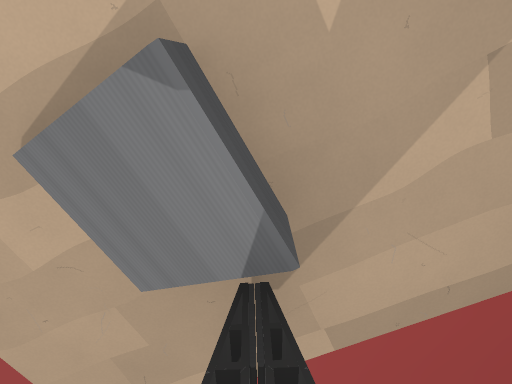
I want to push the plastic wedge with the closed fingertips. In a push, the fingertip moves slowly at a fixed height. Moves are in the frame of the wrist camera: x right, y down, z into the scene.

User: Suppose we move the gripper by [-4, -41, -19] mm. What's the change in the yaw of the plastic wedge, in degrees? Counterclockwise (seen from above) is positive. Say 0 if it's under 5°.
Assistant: 33

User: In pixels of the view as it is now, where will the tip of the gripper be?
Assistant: [239, 167]

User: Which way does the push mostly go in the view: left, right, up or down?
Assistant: up

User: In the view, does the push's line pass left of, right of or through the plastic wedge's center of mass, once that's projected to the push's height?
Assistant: Right of it

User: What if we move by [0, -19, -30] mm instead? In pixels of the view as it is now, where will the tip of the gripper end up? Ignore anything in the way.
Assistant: [254, 264]
